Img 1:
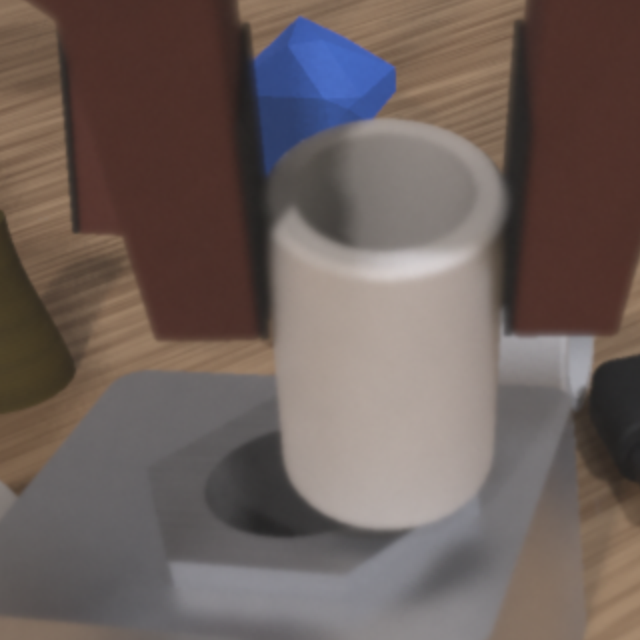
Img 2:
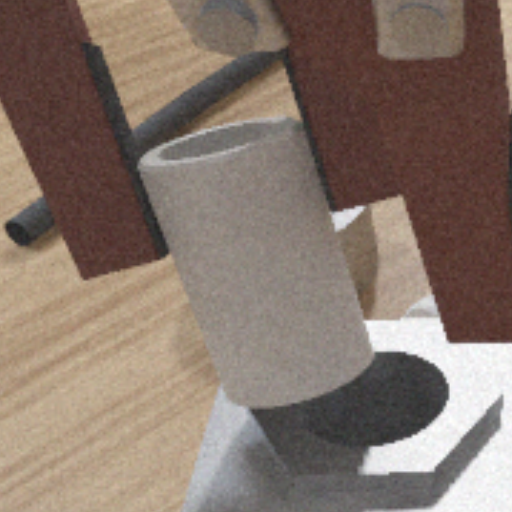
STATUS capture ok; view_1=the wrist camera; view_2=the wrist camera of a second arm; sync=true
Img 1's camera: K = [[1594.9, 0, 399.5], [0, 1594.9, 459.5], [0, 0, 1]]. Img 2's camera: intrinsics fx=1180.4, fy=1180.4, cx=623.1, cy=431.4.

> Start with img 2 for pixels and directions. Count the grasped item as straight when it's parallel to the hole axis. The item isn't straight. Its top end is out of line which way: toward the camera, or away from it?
away
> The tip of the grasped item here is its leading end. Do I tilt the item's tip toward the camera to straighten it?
No.
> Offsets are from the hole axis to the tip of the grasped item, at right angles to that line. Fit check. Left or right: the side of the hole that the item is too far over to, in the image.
Left
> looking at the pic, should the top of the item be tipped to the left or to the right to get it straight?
right
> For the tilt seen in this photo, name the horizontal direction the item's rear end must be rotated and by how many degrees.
Right, 7°
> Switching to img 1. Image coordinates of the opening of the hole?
(306, 477)
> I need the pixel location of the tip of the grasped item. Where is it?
(388, 447)
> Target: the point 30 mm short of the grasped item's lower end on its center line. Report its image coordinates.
(384, 197)
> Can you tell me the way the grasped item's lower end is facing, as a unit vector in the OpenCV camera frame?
[0.00, 0.66, 0.75]
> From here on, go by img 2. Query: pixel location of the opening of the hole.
(373, 396)
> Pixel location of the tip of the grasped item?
(300, 371)
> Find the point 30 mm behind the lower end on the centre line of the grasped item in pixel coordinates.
(221, 145)
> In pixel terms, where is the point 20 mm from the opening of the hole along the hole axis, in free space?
(351, 270)
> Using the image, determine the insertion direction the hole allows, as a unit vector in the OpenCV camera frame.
[-0.01, 0.74, 0.67]
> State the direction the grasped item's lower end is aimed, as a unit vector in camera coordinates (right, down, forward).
[0.18, 0.87, 0.47]
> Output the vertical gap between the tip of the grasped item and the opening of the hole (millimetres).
4.2 mm
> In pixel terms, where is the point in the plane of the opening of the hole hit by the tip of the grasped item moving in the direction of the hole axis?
(306, 396)
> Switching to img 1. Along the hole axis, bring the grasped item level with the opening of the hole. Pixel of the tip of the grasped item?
(393, 485)
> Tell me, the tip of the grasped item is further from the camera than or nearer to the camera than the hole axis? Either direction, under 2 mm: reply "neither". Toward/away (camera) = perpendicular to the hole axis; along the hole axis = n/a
nearer
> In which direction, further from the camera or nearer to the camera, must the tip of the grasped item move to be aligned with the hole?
further
